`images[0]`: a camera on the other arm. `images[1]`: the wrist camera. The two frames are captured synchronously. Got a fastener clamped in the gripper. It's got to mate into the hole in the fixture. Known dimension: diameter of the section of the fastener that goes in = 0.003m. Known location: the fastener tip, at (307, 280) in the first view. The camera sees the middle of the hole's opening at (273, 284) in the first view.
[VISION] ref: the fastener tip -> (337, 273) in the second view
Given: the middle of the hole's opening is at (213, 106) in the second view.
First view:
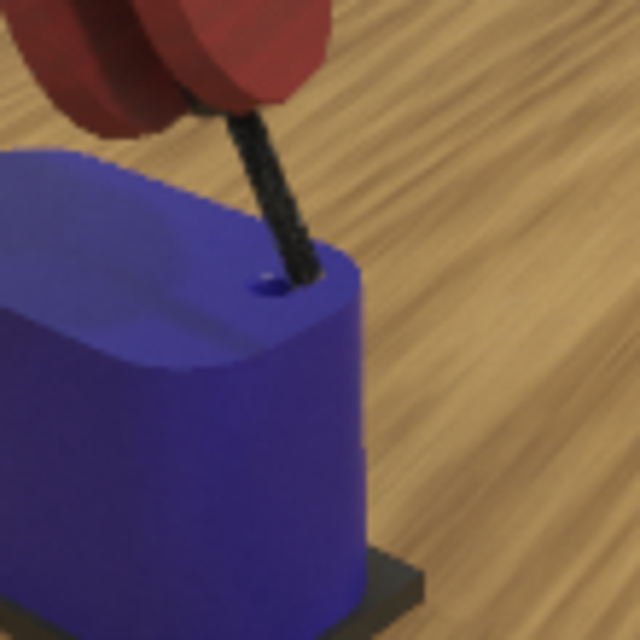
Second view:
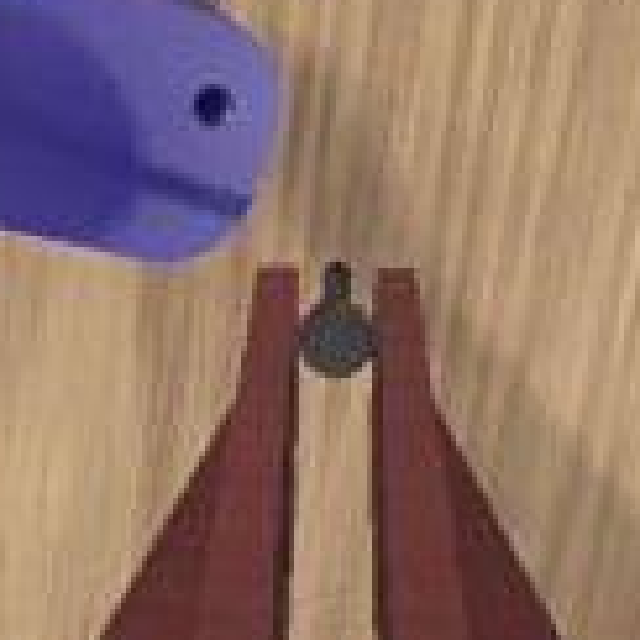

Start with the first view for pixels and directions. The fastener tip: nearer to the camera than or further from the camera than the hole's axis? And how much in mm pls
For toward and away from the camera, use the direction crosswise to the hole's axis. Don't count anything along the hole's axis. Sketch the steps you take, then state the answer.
The first view: leading end at (307, 280), hole at (273, 284)
The second view: leading end at (337, 273), hole at (213, 106)
Let g be the gap along the axis, d the offset away from the first view's camera, and s the offset to the right in the first view
s ≈ 2.8 mm
In the first view it looks 0.2 mm out along the axis: 0.89 g + 0.46 d = 0.2
In the second view it looks 20.6 mm out along the axis: 0.38 g - 0.85 d + 0.36 s = 20.6
Solving: g = 9.9 mm, d = -18.6 mm
Final answer: 18.6 mm nearer

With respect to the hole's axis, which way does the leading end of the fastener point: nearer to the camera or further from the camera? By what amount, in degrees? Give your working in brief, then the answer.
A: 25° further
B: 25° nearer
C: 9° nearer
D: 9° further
If it were straight, the fastener would be seen about 63° from end-on
It's seen about 72° from end-on
Its tail end leans 72 - 63 = 9° further from the camera, so its leading end points nearer to the camera
Final answer: C

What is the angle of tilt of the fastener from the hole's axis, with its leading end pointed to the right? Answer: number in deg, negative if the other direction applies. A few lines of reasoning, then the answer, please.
Leading end at (307, 280)
10 mm back along its center line: (261, 164)
If it were straight, that would be at (304, 162)
The difference has a component of 43.2 px to the left
At about 13.2 px/mm, that's 43.2 / 13.2 = 3.3 mm
Its tail end leans asin(3.3 / 10) = 19° that way, so its leading end points to the right
Final answer: 19

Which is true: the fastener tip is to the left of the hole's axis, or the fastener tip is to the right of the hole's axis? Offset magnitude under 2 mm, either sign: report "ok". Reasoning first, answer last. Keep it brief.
Leading end at (307, 280), hole at (273, 284)
Gap along the axis ≈ 9.9 mm
Pushed straight in, it lands at (310, 392)
Its miss has a component of 34.0 px to the right
Scale that way ≈ 12.09 px/mm
Offset = 34.0 / 12.09 = 2.8 mm
Final answer: right

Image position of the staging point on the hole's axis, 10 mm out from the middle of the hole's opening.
(269, 179)

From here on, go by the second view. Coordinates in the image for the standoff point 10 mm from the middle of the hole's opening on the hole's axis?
(243, 132)

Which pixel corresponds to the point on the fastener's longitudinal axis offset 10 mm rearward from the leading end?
(336, 310)

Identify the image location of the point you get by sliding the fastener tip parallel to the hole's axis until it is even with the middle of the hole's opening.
(304, 242)

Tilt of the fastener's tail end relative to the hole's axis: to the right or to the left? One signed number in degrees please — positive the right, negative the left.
-21

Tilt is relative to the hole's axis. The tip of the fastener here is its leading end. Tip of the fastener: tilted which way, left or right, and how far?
21° to the right
